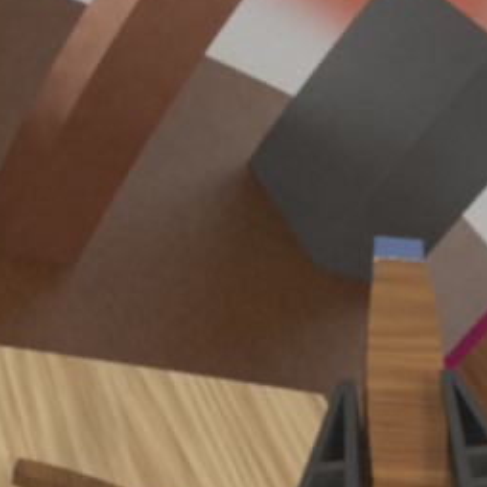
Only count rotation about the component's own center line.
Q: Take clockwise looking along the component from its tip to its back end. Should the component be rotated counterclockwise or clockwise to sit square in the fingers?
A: Clockwise
